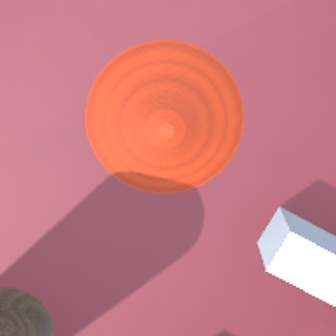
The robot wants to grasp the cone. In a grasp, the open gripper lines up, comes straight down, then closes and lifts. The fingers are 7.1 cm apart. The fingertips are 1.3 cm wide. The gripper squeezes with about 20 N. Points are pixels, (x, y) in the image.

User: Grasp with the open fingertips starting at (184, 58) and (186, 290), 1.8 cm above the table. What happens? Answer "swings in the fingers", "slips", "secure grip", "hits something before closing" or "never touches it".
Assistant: never touches it
